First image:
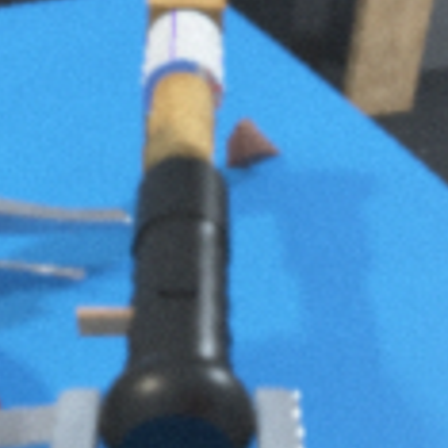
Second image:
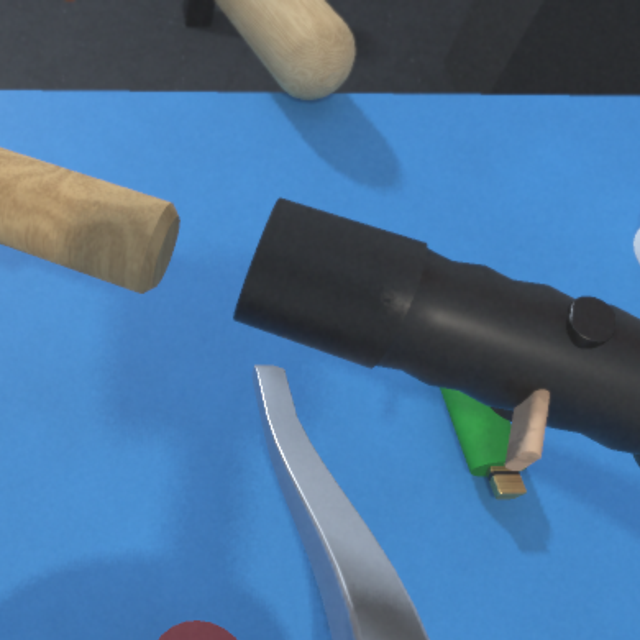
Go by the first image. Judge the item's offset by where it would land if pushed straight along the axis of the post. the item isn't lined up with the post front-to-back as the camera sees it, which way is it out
forward, toward the camera
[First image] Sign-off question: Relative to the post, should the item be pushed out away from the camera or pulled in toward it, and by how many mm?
Out away from the camera, 4 mm
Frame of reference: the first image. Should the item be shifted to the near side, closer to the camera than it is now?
No
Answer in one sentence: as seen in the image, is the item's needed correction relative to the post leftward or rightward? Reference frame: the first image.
Its needed correction is leftward.
